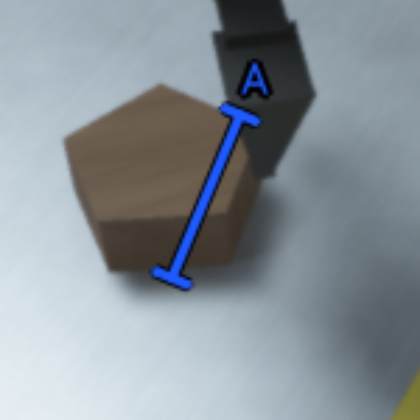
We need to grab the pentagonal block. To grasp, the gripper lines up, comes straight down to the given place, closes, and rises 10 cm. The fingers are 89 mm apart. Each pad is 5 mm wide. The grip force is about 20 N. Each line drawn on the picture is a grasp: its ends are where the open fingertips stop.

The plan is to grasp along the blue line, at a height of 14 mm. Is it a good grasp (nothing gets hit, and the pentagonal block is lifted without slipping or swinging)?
Yes
